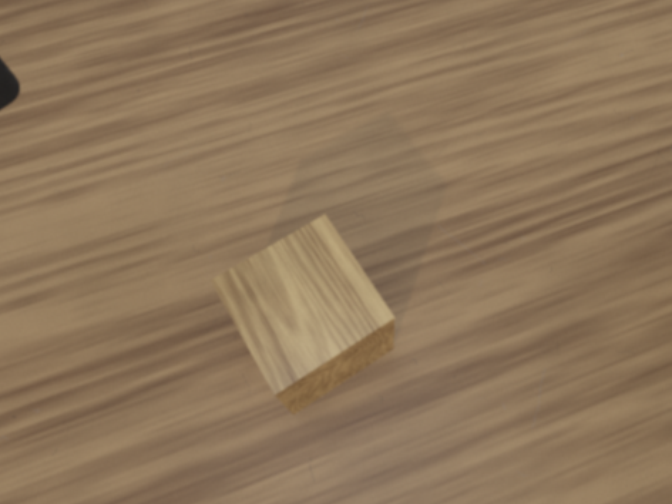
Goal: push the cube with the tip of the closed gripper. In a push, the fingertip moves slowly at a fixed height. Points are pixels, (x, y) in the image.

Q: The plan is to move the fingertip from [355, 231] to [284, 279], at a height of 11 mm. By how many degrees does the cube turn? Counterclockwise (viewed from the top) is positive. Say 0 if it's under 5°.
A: 38

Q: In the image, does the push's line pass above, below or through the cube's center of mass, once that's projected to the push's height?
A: Above it

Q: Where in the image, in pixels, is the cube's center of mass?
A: [308, 317]
